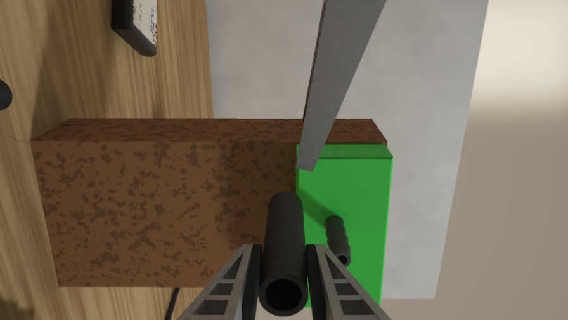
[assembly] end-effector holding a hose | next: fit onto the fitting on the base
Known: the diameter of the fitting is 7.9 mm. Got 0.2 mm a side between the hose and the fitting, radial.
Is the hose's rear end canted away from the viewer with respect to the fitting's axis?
no

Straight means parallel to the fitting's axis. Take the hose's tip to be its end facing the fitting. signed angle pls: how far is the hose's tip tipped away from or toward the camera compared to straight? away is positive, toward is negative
+2°

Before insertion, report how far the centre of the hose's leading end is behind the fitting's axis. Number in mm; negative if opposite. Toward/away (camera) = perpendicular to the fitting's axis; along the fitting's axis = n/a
-23.0

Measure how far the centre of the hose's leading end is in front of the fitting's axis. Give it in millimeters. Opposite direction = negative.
23.0

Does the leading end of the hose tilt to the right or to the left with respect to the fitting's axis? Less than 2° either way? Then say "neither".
neither

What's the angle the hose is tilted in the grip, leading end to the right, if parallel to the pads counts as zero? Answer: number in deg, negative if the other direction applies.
1
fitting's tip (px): (341, 260)
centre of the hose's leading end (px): (285, 206)
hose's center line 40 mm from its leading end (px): (283, 275)
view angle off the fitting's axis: 33°
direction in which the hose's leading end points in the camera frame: [0.01, -0.31, 0.95]
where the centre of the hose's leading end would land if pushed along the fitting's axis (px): (285, 204)
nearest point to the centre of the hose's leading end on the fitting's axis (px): (342, 262)
